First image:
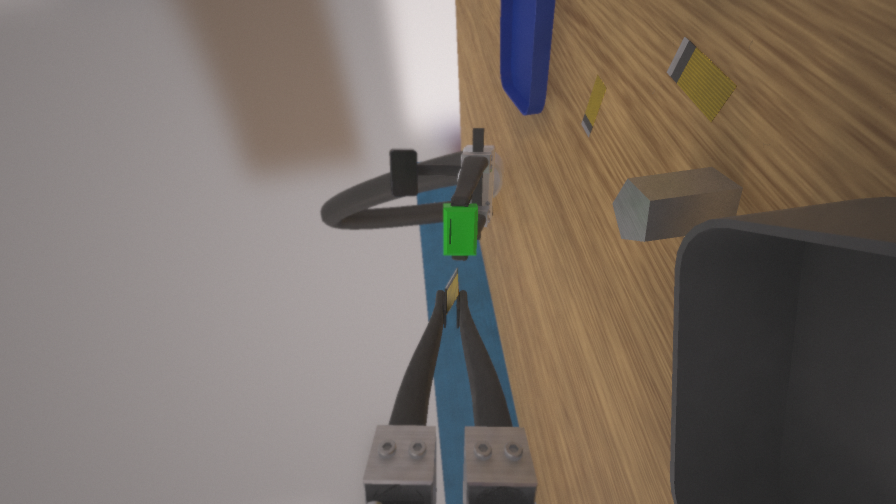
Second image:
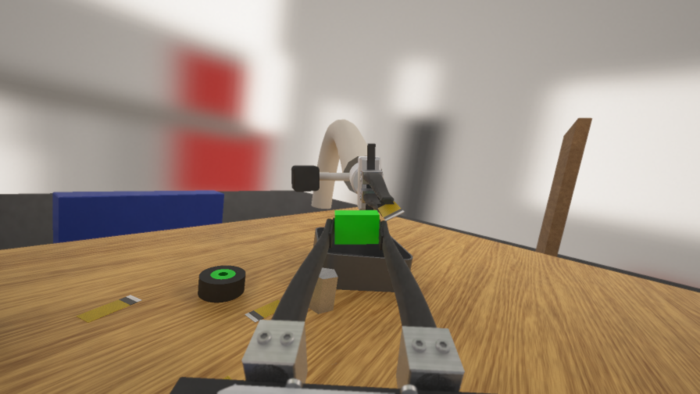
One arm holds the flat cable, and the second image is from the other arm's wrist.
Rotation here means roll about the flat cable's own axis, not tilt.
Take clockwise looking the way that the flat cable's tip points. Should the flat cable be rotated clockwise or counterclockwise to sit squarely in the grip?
counterclockwise

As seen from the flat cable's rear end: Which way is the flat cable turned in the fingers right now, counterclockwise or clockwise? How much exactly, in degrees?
28° clockwise

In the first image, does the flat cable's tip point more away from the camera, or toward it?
away

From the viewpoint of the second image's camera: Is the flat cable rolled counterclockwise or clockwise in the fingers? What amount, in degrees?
28° counterclockwise
